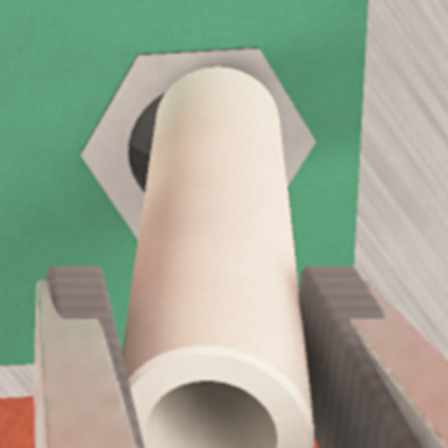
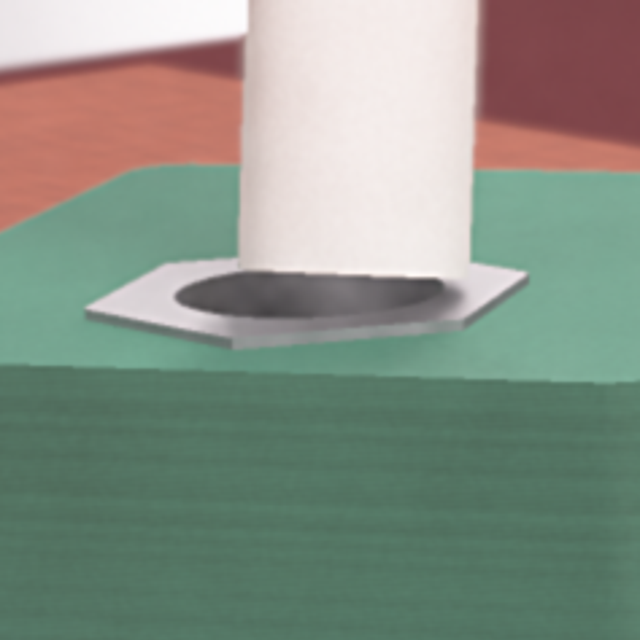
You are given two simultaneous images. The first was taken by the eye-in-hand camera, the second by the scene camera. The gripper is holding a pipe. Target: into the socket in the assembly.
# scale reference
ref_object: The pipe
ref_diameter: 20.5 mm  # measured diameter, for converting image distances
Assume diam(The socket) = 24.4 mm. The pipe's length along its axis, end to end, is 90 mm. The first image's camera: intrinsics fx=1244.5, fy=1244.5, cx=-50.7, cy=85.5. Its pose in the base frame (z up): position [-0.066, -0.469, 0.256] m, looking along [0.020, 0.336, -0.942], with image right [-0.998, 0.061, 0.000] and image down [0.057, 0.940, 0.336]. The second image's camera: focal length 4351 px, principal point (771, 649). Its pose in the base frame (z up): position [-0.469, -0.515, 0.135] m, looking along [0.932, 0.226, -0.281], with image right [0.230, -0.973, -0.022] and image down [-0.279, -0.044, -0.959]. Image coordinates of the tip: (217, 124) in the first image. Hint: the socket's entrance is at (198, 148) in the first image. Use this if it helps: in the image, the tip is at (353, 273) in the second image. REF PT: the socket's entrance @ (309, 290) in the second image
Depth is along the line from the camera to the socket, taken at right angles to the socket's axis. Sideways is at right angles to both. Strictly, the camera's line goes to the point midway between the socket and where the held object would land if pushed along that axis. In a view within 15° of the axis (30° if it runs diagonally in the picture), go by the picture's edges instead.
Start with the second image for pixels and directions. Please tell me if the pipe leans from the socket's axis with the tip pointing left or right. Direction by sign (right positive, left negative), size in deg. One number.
-5

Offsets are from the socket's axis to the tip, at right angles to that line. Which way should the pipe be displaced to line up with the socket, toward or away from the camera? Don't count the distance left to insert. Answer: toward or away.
away
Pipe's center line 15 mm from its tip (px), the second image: (359, 104)
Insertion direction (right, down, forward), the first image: [0.00, -0.34, 0.94]
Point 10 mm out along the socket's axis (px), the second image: (303, 181)

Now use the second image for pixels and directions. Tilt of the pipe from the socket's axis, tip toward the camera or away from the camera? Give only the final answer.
Toward

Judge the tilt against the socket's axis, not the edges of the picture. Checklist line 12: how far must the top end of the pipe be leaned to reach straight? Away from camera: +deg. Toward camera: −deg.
-11°
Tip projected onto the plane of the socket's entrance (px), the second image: (354, 298)

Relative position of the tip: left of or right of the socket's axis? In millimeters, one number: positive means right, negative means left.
4.0

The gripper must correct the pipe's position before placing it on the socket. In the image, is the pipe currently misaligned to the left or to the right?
To the right
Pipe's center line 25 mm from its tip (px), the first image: (215, 183)
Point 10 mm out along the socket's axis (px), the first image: (209, 171)
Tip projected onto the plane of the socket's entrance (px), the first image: (214, 119)

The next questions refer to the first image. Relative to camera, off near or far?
Near
